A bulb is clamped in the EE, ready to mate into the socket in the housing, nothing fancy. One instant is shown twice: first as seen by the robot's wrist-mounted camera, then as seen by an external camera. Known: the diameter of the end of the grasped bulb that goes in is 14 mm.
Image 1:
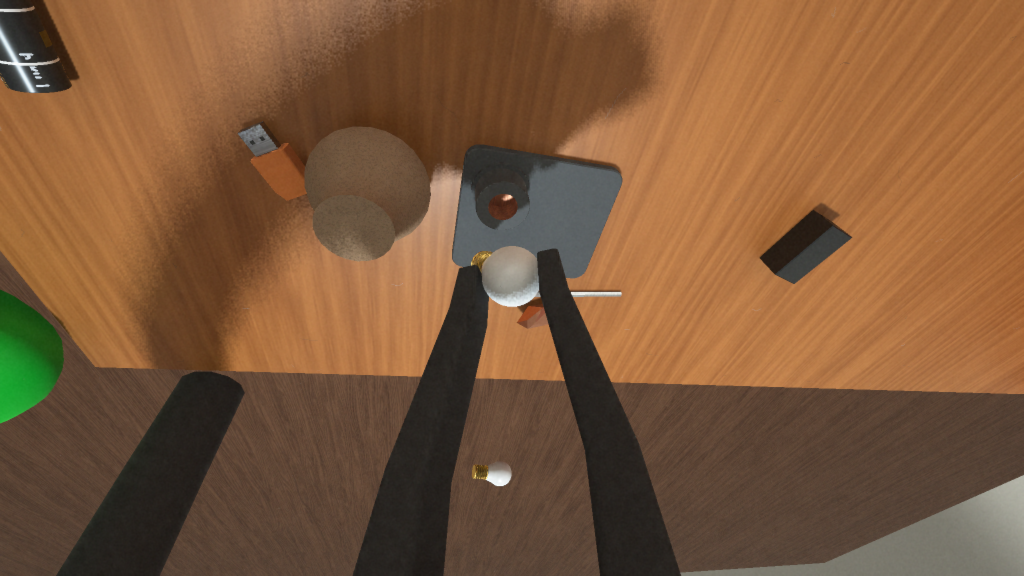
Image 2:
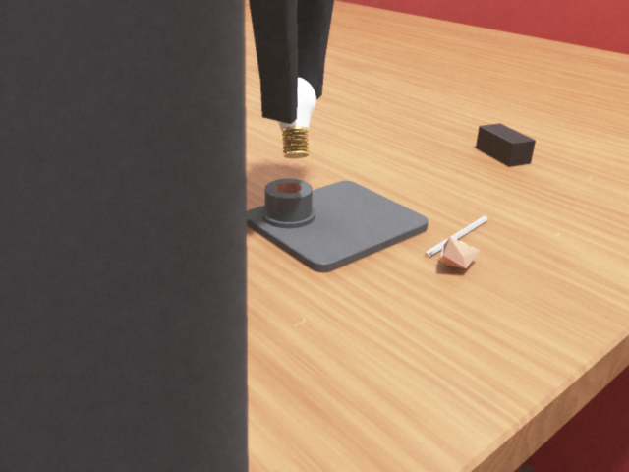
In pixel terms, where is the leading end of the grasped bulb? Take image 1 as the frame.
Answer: [483, 264]
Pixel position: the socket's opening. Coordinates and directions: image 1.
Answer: [503, 207]
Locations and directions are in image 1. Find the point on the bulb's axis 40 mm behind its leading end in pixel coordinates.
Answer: [524, 281]
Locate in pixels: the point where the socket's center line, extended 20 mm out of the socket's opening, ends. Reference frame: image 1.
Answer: [506, 229]
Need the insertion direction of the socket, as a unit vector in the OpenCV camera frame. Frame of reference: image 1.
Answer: [-0.09, -0.66, 0.75]
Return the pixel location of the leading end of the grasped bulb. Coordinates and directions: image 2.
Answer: [296, 156]
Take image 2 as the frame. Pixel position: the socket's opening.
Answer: [288, 187]
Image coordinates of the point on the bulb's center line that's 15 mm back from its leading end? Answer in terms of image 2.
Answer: [294, 127]
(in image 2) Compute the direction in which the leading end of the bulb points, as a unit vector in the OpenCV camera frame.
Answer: [0.07, 0.99, -0.09]
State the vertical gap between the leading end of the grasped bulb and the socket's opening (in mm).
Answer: 26 mm
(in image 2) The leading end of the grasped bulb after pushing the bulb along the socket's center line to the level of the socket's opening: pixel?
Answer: [295, 201]
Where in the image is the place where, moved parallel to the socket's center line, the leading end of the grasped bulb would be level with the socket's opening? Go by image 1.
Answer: [482, 233]
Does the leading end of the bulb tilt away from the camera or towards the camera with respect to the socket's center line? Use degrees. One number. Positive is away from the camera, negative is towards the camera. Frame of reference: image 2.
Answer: -34
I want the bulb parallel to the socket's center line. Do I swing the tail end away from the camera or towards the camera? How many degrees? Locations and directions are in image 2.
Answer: towards, 34°
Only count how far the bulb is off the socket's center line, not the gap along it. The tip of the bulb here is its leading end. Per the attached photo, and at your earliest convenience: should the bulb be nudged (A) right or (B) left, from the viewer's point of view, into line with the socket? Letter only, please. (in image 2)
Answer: B
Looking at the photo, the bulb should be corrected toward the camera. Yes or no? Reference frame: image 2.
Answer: No
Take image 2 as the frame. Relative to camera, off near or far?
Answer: Near
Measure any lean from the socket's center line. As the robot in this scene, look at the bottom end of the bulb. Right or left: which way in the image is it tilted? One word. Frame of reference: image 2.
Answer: right
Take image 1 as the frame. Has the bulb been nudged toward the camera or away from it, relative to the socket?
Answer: Away from it
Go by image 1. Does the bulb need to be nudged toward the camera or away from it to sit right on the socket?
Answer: Toward it
